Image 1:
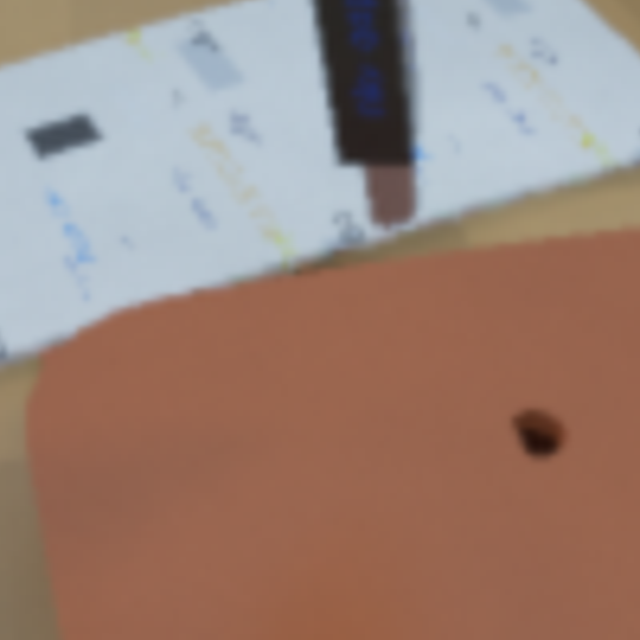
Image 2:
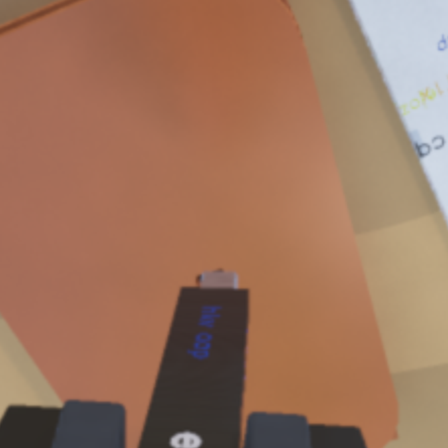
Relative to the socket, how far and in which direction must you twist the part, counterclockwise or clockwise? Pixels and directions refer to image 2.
Twist it 20° counterclockwise.
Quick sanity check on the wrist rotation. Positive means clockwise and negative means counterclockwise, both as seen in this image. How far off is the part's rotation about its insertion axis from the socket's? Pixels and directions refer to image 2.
20°
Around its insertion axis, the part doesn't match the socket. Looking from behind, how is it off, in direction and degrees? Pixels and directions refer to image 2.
Clockwise by 20°
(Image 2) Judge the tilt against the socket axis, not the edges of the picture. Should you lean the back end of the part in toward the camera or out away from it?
away
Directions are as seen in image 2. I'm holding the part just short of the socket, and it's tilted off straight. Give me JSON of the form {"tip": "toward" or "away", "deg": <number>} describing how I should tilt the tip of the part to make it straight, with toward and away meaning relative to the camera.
{"tip": "toward", "deg": 8}
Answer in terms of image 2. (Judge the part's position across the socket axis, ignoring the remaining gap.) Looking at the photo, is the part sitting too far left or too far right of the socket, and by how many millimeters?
Too far right, 1.4 mm
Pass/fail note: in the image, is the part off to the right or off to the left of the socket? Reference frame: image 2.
Off to the right
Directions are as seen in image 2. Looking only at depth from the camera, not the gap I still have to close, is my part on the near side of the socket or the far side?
It's on the near side.
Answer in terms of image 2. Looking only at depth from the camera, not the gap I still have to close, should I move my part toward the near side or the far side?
Toward the far side.
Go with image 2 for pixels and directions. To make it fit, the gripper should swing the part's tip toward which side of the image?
Left
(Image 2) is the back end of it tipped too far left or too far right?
left
